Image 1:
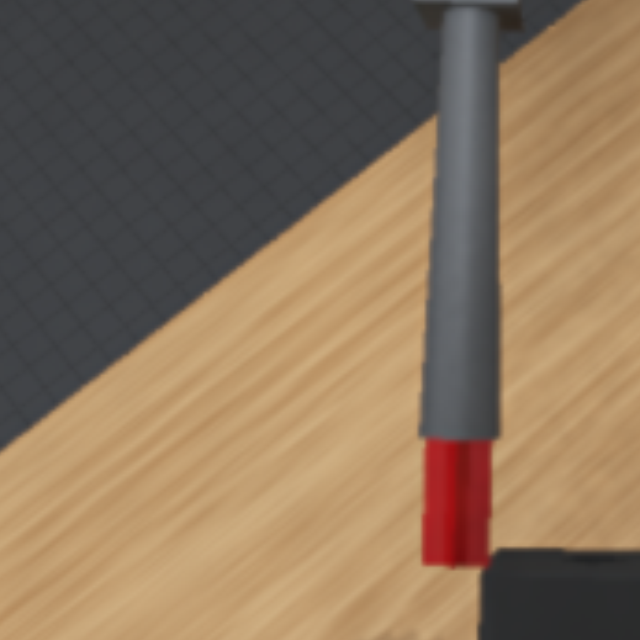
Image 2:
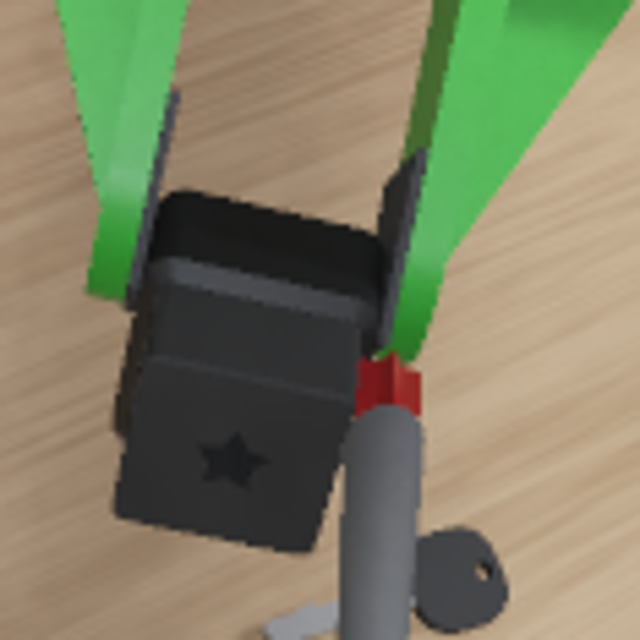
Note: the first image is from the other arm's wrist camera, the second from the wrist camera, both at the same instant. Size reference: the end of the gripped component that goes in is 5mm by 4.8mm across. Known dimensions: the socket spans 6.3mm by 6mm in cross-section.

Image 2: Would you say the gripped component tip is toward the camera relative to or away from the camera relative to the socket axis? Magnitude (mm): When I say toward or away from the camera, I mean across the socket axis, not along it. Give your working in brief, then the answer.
Image 2: tip at [387, 373], socket at [231, 462]
Image 1: tip at [456, 565], socket at [592, 559]
Let g be the gap along the axis, d the offset away from image 2's camera, and s the offset to the right in image 2
s ≈ 11.8 mm
In image 2 it looks -8.6 mm out along the axis: 0.63 g + 0.77 d - 0.04 s = -8.6
In image 1 it looks -0.6 mm out along the axis: 0.99 g + 0.11 d - 0.02 s = -0.6
Solving: g = 0.9 mm, d = -11.3 mm
So: Toward, 11.3 mm
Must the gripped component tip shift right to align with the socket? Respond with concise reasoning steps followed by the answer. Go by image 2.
Tip at [387, 373], socket at [231, 462]
Gap along the axis ≈ 0.8 mm
Pushed straight in, it lands at [388, 367]
Its miss has a component of 146.6 px right
Scale that way ≈ 12.44 px/mm
Offset = 146.6 / 12.44 = 11.8 mm
So: No
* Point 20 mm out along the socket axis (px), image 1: [598, 318]
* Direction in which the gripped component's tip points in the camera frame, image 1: [-0.02, 1.00, -0.03]
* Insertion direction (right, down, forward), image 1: [-0.02, 1.00, -0.03]
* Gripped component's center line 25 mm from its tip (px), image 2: [376, 586]
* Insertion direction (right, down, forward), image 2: [0.02, -0.62, 0.78]
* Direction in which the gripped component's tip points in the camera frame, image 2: [0.02, -0.62, 0.78]
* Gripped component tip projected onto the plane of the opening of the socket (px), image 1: [456, 576]
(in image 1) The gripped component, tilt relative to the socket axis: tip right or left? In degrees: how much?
0°
